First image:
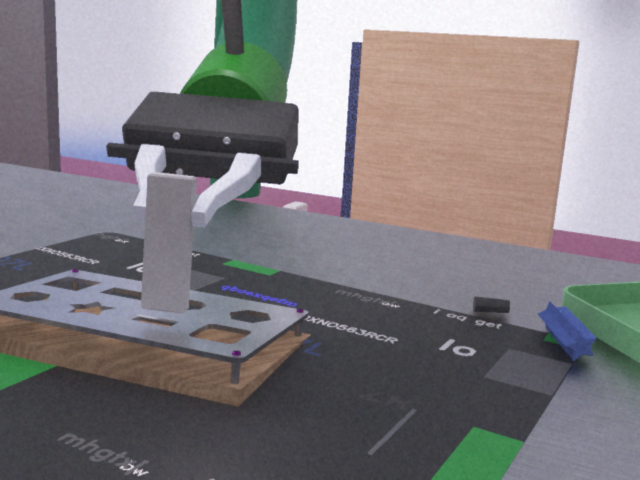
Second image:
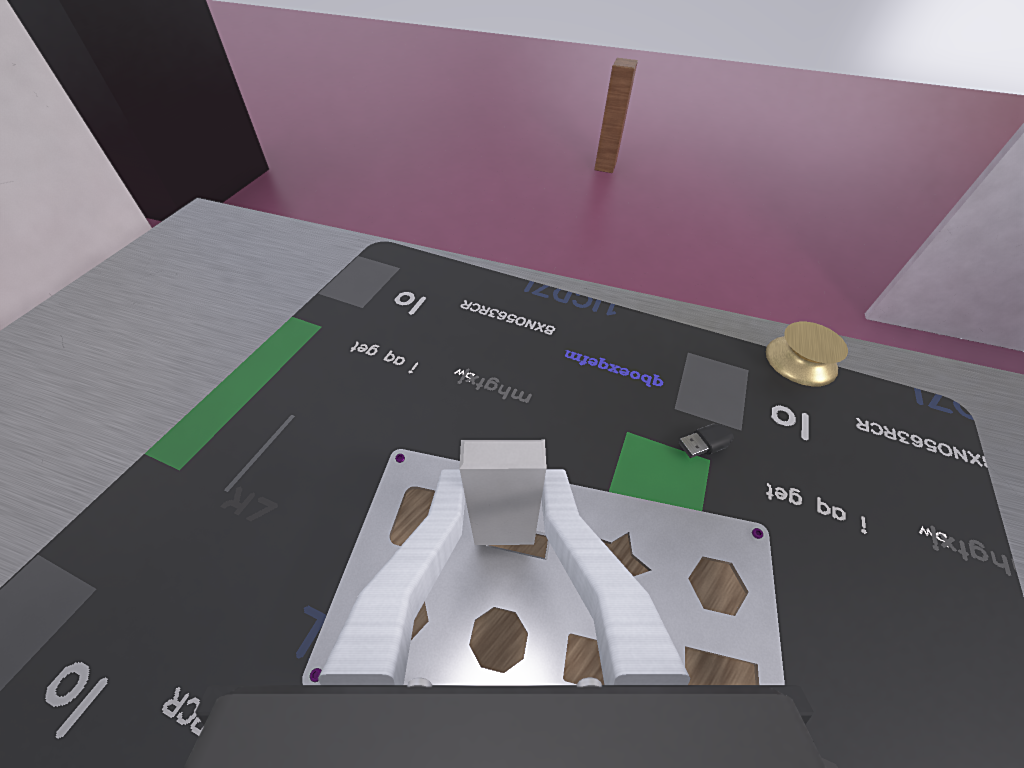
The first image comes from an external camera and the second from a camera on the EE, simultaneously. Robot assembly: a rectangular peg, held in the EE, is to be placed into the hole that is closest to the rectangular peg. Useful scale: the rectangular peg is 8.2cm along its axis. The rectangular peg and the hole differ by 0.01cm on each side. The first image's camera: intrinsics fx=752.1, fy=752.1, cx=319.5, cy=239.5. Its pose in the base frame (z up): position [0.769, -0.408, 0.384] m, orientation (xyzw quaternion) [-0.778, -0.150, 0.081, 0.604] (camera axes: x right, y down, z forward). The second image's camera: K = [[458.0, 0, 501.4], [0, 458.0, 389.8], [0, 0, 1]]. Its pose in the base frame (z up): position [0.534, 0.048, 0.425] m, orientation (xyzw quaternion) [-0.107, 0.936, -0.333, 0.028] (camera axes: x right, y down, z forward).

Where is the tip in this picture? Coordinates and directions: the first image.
[164, 309]
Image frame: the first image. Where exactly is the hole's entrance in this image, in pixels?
[153, 320]
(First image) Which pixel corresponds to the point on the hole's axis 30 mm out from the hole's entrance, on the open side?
[155, 272]
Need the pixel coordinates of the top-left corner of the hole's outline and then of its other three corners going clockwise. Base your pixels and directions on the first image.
[129, 318], [138, 314], [177, 322], [168, 326]
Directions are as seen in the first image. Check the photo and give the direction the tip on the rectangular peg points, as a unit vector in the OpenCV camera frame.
[-0.09, 0.98, 0.19]
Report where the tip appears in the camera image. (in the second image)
[504, 534]
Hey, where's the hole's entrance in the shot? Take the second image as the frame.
[518, 540]
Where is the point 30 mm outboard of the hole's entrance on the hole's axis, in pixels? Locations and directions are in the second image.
[521, 518]
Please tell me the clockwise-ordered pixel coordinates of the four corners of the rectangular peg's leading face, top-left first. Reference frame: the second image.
[478, 526], [530, 526], [531, 542], [477, 542]
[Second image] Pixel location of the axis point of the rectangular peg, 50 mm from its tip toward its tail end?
[503, 492]
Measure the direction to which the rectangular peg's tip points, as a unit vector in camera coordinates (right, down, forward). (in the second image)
[0.01, 0.57, 0.82]
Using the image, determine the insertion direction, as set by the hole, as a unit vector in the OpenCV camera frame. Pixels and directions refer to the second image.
[0.00, 0.57, 0.82]
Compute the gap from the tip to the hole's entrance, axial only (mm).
7.7 mm
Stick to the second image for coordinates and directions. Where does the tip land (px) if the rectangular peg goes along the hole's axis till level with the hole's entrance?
[504, 539]
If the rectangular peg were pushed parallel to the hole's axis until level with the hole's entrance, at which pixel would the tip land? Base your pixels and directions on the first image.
[164, 321]
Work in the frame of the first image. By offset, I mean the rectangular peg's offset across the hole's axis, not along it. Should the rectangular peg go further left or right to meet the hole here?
left
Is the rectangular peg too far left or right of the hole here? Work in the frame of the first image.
right
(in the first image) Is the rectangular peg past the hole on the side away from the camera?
No
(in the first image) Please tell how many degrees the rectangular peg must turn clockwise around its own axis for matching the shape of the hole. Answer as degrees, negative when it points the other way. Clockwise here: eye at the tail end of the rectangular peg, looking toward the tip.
13
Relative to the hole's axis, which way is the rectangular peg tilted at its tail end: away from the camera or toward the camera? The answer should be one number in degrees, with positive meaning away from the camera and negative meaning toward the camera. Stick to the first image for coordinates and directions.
0
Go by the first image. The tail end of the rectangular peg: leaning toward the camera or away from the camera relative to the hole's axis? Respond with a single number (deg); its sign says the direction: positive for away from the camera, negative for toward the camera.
0
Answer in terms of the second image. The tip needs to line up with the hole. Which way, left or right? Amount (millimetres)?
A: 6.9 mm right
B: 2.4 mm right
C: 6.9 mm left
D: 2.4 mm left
A
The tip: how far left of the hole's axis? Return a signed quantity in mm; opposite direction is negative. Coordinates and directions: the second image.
6.9
